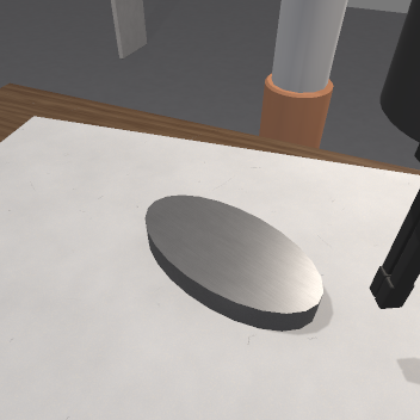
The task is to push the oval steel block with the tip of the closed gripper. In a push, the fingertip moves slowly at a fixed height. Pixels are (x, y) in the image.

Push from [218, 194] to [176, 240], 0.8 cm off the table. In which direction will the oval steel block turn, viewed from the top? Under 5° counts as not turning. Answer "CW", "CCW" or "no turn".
CCW
